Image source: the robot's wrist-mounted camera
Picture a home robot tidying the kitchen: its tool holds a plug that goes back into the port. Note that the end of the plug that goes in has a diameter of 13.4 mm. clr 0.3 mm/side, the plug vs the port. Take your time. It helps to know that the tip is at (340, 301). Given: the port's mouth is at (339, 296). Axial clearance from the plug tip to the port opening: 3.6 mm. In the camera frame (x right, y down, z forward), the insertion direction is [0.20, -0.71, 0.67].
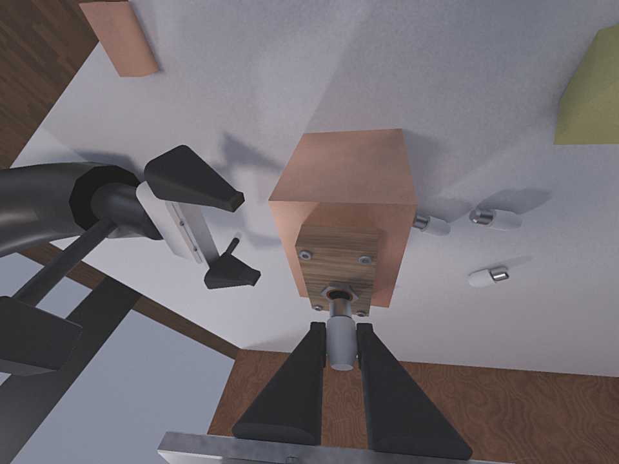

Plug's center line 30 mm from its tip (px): (341, 353)
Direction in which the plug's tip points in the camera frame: [0.07, -0.68, 0.73]
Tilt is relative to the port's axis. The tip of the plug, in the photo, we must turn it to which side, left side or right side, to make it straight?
right
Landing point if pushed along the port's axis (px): (340, 296)
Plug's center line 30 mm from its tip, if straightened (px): (334, 353)
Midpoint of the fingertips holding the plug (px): (341, 331)
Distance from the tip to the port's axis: 1.0 mm
